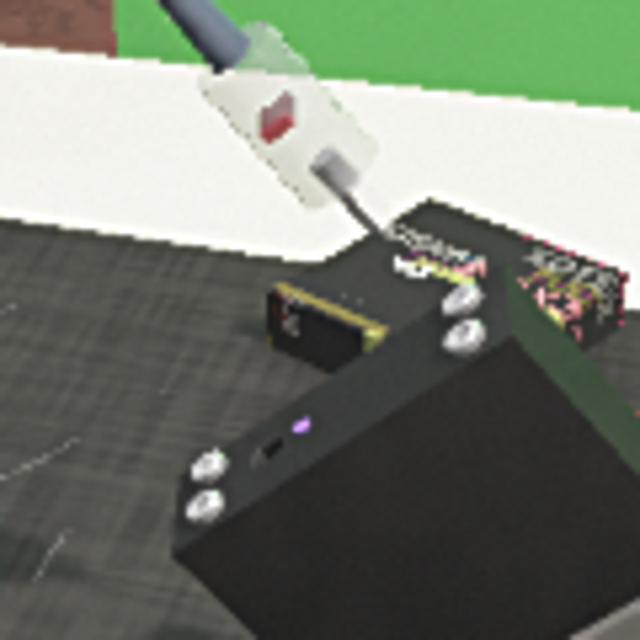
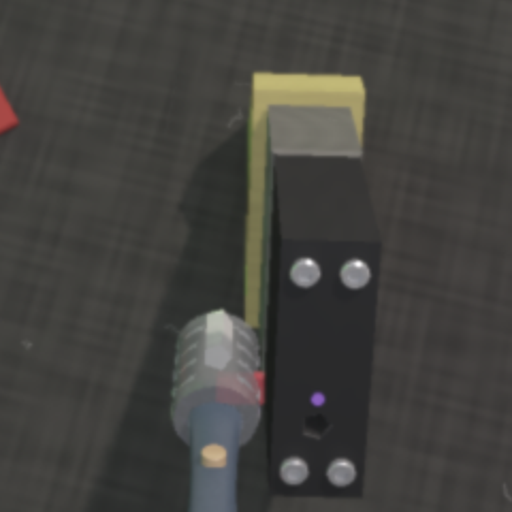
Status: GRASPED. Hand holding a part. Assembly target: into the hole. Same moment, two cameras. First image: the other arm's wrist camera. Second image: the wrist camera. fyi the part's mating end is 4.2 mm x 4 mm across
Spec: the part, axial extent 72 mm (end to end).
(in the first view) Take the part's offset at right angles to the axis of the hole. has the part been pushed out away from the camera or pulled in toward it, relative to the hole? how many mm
pushed out away from the camera, 7 mm

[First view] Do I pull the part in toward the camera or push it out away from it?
Pull it in toward the camera, 7 mm.

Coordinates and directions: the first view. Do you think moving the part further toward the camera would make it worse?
No

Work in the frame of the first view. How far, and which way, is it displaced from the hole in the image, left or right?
28 mm right

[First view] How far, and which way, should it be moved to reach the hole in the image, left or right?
28 mm left

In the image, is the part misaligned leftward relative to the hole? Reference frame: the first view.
No
